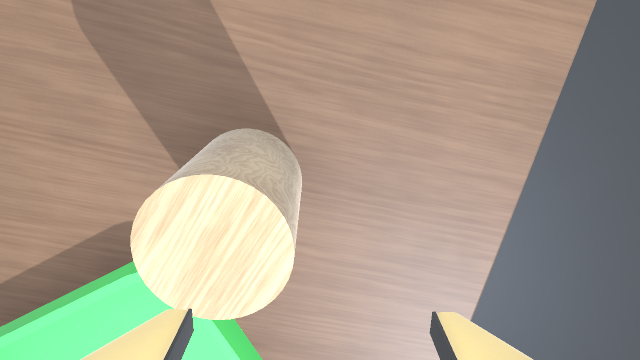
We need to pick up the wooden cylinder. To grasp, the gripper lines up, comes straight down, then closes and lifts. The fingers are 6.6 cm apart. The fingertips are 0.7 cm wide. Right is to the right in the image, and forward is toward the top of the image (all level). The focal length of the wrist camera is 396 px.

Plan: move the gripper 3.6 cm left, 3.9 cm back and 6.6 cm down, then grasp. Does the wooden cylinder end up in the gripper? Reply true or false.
false
